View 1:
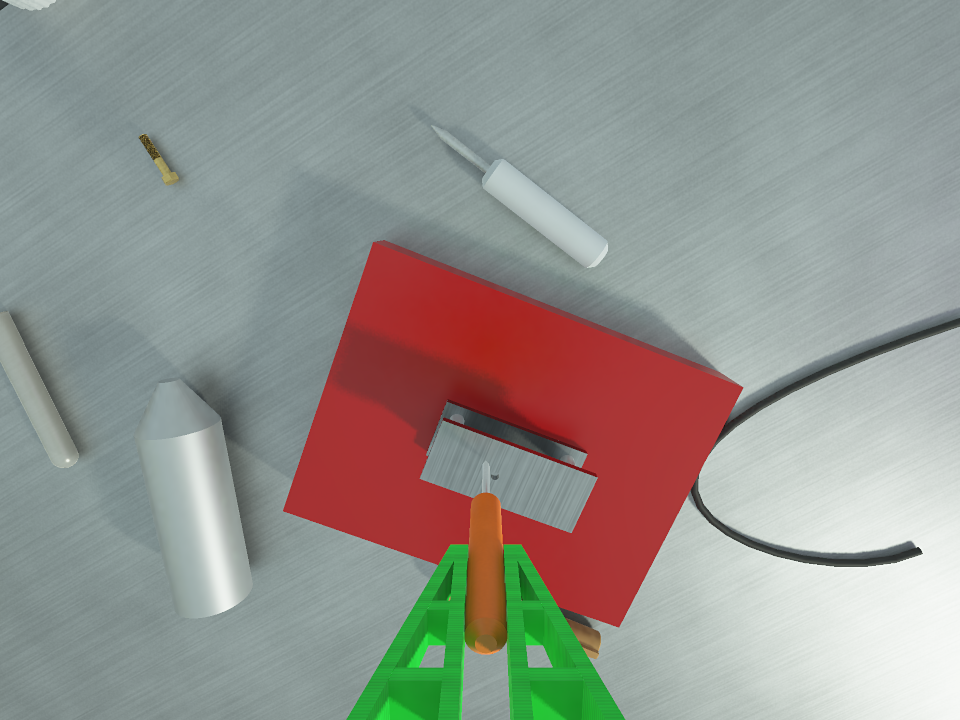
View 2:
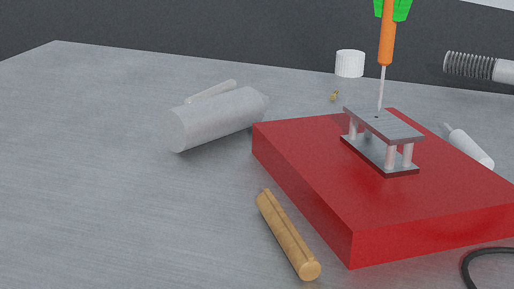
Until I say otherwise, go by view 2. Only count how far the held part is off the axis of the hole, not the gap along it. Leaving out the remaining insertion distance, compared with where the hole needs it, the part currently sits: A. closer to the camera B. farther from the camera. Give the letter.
B
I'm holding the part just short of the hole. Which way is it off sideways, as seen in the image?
Right.
